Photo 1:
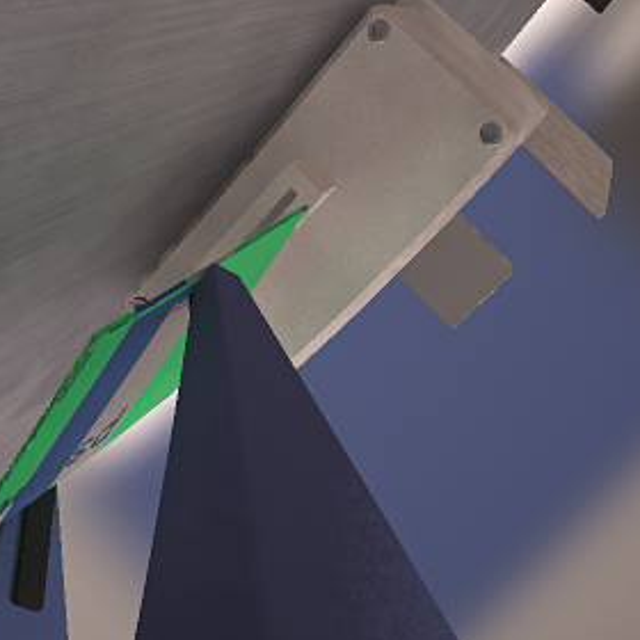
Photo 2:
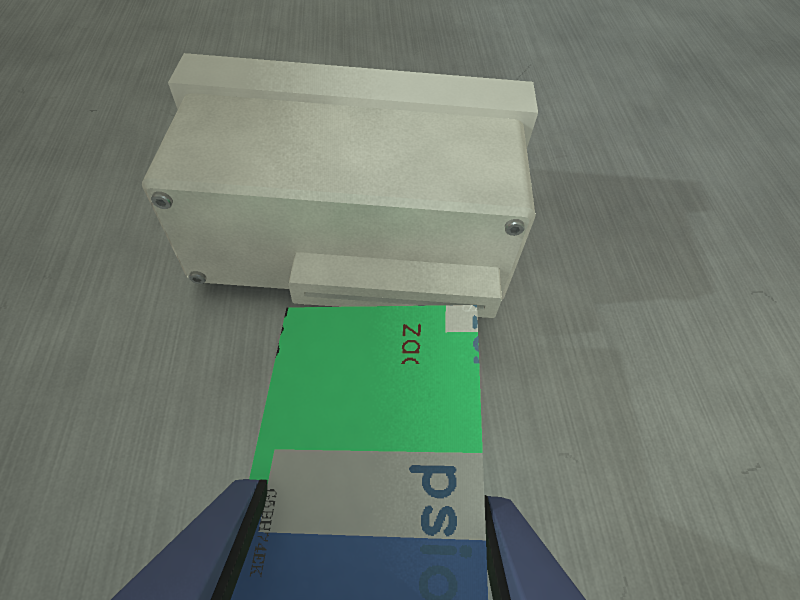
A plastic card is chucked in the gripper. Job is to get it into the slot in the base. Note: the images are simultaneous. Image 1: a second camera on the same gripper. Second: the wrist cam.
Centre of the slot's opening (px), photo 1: [222, 270]
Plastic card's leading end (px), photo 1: [245, 297]
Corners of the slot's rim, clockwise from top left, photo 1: [291, 187], [298, 194], [159, 342], [153, 335]
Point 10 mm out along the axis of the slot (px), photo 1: [204, 281]
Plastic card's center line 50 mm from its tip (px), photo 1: [138, 377]
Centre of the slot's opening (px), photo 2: [394, 300]
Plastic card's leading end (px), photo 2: [380, 306]
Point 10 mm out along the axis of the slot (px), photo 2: [392, 328]
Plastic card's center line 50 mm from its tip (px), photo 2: [363, 489]
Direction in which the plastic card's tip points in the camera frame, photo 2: [0.05, -0.83, 0.56]
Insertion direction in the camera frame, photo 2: [0.05, -0.83, 0.56]
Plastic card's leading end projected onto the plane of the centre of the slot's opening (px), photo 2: [382, 281]
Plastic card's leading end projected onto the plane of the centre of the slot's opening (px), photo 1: [259, 287]
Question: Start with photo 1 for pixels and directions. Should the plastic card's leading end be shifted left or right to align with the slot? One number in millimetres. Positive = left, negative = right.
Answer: 10
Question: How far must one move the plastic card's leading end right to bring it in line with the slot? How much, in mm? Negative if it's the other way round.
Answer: -10
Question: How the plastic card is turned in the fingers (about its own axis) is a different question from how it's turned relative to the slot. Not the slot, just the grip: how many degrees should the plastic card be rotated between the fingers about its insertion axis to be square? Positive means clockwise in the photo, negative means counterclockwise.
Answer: 10°
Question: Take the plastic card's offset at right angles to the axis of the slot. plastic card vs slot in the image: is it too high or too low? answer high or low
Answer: low
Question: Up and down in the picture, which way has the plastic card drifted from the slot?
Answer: Down
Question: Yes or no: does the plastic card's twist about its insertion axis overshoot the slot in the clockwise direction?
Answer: No
